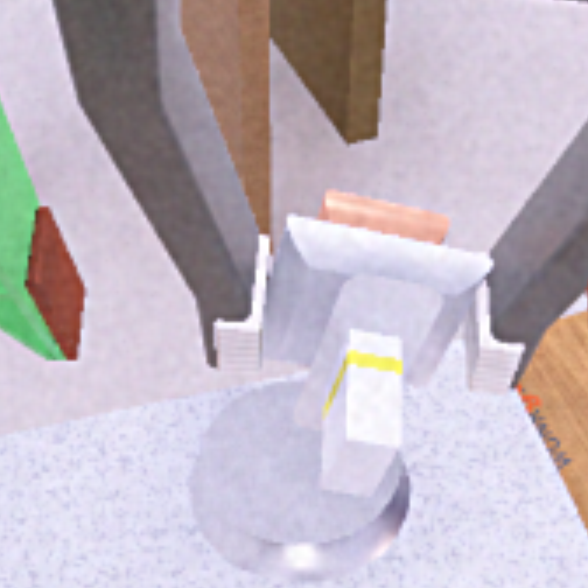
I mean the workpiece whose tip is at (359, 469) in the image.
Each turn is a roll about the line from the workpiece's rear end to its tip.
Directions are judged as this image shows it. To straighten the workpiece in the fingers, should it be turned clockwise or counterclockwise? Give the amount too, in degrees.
counterclockwise, 10°

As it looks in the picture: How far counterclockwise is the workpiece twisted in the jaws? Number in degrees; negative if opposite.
-10

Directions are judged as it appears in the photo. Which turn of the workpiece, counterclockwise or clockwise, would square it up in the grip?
counterclockwise
